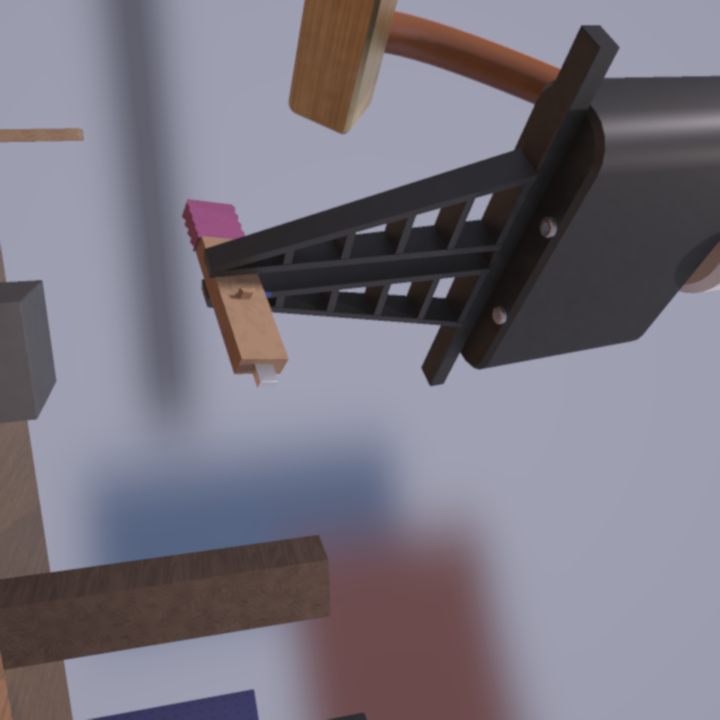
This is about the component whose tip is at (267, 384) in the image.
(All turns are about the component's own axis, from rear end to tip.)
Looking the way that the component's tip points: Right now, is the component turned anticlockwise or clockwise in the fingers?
anticlockwise

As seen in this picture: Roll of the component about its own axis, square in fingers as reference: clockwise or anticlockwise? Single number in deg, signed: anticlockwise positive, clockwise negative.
-14
